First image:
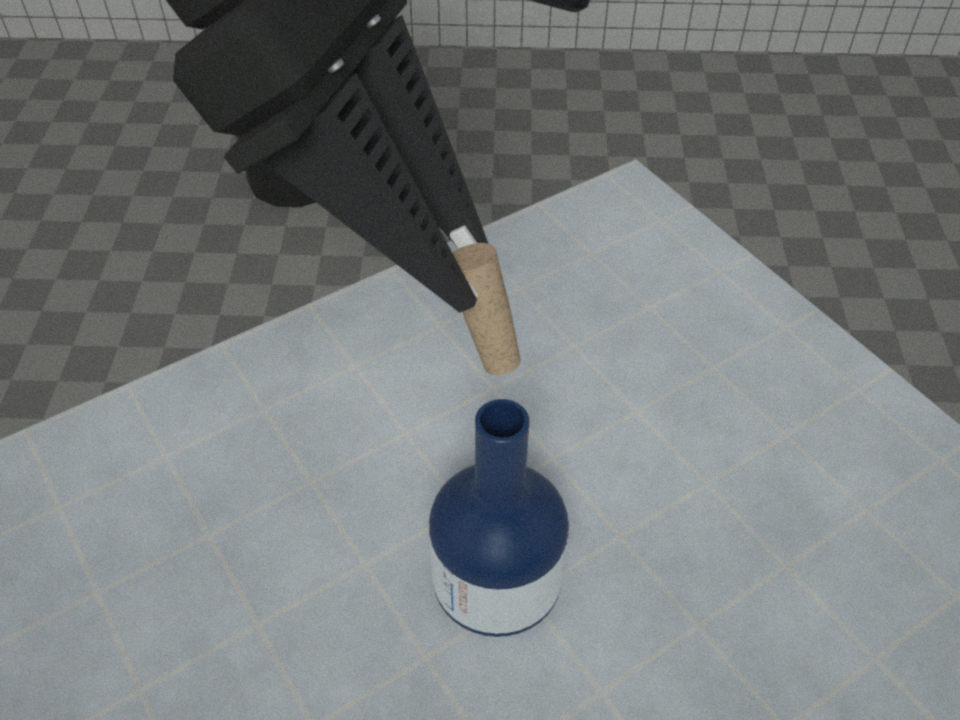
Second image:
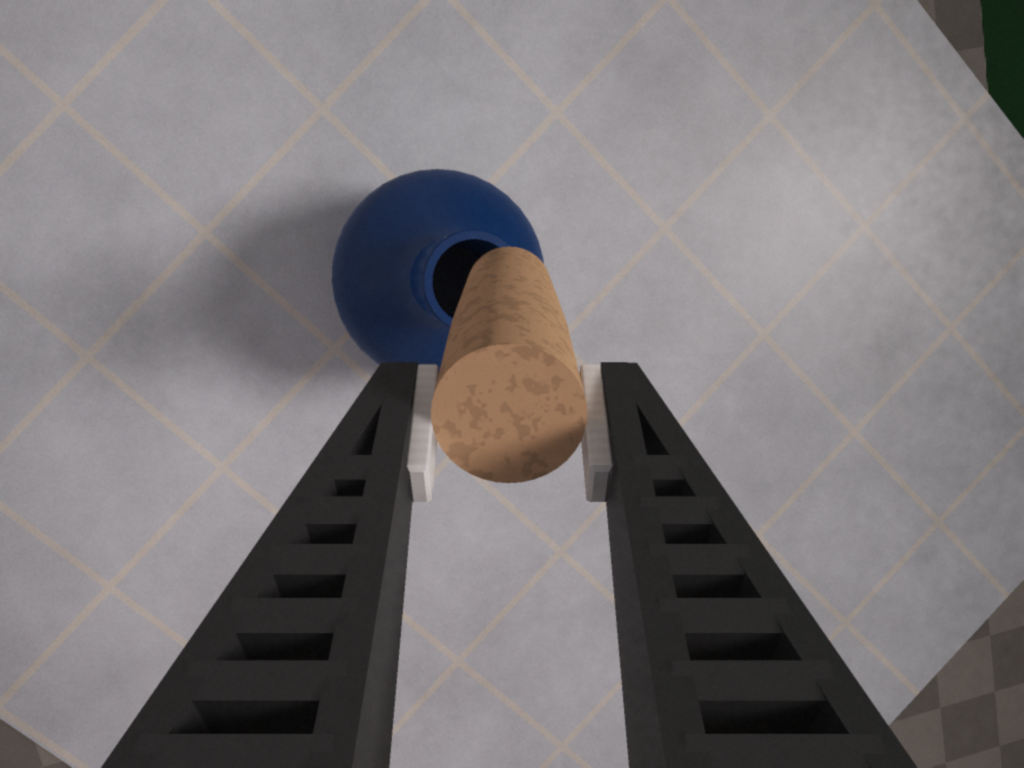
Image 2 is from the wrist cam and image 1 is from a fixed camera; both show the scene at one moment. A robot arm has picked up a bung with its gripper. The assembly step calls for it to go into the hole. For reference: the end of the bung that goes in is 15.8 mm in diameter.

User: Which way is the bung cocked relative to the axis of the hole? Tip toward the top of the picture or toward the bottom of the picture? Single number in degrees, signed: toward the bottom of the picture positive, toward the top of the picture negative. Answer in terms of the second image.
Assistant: -17.0
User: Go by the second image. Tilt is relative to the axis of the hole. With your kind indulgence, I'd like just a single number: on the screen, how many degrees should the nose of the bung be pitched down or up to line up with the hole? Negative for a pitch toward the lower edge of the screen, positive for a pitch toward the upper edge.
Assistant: -17.0°
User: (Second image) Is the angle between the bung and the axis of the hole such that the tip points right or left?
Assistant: right
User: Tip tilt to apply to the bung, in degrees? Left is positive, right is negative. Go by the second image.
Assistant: +9.5°
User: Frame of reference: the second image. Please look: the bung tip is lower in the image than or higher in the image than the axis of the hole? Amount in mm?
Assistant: 0 mm
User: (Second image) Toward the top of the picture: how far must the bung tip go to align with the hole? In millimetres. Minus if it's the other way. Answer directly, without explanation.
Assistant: 0
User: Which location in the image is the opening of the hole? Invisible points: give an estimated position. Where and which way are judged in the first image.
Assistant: x=502, y=419
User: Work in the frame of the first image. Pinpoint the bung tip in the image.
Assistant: x=502, y=363
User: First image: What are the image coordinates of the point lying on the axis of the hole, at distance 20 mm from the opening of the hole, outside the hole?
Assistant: x=503, y=386
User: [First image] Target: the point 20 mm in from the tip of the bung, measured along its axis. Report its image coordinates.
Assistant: x=488, y=316
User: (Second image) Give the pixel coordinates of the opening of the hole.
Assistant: x=474, y=282
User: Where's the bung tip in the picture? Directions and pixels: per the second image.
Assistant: x=509, y=287
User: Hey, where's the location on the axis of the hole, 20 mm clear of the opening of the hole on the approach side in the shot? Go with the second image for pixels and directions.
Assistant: x=490, y=283
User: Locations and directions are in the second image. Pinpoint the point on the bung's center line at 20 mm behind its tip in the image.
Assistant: x=509, y=334
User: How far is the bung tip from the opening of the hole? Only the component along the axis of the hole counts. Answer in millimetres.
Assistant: 34 mm
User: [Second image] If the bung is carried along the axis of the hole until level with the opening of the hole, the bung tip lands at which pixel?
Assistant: x=479, y=284
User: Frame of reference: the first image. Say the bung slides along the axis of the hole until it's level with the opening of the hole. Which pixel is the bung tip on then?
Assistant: x=500, y=421
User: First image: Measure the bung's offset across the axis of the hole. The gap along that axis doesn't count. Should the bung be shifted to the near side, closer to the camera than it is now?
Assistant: No
